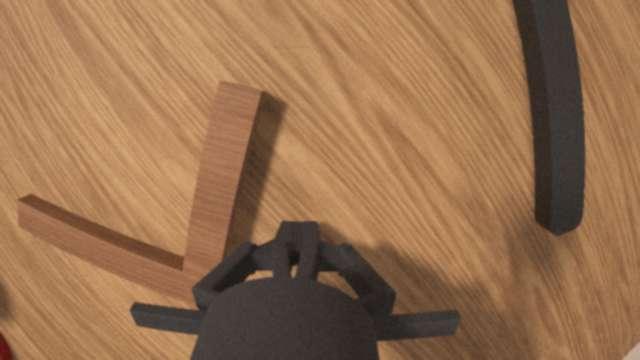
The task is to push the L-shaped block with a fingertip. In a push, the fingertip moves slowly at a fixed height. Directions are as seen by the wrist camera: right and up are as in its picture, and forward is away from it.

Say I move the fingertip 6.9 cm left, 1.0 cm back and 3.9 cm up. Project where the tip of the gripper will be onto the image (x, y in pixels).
[170, 154]

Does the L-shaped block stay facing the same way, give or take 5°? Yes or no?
No

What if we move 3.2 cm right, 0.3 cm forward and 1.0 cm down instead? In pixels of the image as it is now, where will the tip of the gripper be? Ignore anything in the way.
[358, 245]
